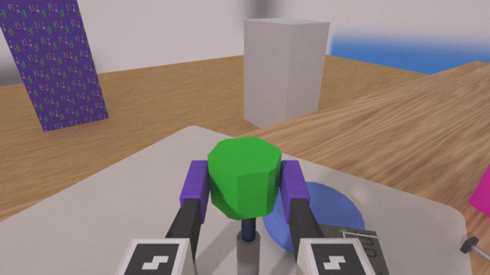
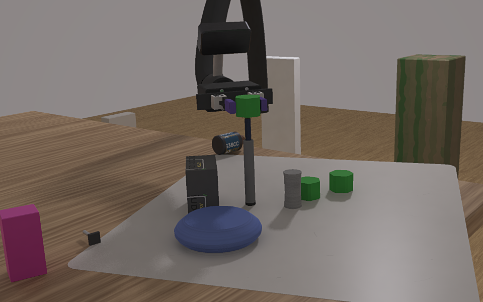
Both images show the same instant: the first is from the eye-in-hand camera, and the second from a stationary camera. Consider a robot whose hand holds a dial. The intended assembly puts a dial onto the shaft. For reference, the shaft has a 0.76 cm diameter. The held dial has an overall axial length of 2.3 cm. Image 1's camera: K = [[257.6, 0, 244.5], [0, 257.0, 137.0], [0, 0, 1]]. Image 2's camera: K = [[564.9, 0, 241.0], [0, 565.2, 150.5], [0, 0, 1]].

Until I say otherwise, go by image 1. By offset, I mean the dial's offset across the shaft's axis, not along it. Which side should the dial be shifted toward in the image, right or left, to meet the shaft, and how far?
Right, 1.9 mm

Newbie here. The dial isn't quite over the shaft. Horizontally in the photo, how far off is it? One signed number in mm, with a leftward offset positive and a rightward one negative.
+1.9 mm

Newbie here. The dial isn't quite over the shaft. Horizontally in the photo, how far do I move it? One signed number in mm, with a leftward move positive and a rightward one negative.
-1.9 mm

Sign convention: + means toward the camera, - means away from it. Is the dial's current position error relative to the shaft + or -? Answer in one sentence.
The error is +.

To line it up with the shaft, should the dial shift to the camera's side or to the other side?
the other side

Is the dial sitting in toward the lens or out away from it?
in
